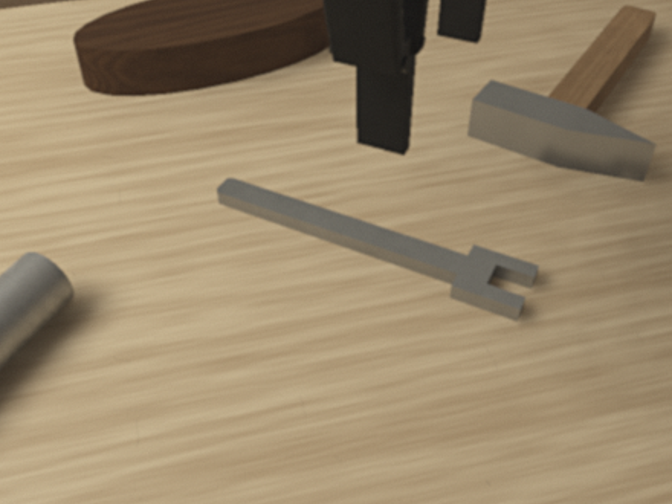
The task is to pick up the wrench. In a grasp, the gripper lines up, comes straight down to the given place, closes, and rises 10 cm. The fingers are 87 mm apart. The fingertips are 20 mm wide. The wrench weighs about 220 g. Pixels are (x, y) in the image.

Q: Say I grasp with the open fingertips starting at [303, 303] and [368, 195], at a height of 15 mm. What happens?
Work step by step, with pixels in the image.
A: Way in: clear.
Between the pads: nothing. They close 6 mm short of it.
Answer: The fingers miss it, and close on air.
